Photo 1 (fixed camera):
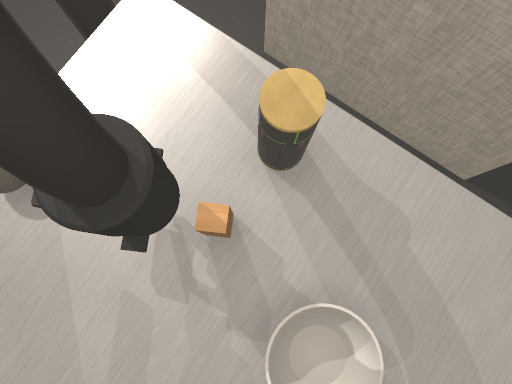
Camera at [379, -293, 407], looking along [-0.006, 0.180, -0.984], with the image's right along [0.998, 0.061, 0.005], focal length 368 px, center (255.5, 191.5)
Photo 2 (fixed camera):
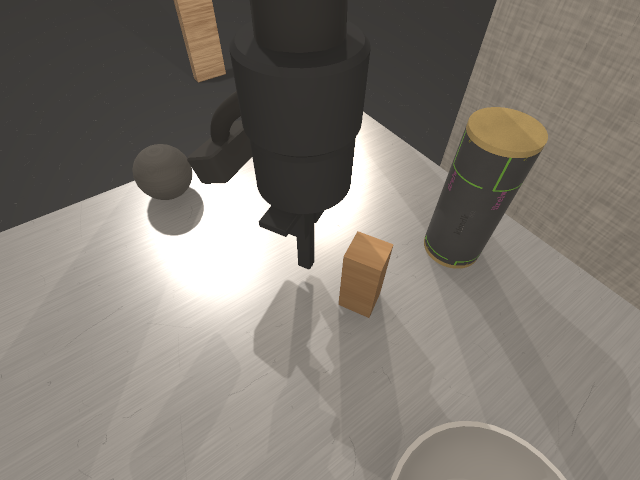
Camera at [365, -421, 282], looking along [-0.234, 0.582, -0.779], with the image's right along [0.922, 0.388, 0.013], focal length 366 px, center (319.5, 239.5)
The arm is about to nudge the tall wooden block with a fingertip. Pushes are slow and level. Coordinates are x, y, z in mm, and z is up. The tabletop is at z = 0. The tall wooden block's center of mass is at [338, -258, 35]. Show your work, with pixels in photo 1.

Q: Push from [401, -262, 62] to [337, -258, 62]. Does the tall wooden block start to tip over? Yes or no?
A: Center of mass: [216, 221]
Path: [279, 226] to [211, 218]
The push is 62 mm up, and the edge of the base is 14 mm past the center of mass.
Tipping takes table friction over about 0.2, and most tables have more.
Answer: Yes
